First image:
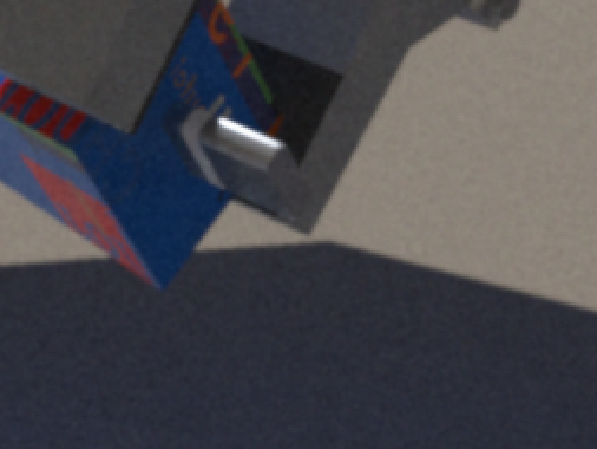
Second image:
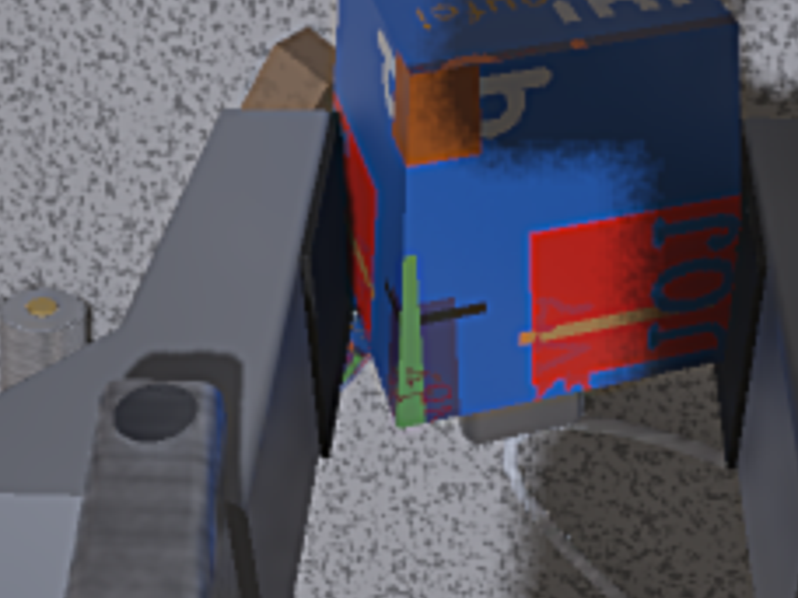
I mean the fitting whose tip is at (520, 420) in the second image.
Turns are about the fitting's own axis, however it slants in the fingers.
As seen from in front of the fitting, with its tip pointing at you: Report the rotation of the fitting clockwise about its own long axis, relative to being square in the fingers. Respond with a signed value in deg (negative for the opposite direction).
19
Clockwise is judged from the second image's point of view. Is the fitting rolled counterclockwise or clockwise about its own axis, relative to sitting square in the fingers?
Counterclockwise
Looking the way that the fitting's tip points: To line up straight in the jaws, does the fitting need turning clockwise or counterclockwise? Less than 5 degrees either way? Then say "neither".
Clockwise
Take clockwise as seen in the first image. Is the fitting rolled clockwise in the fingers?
Yes
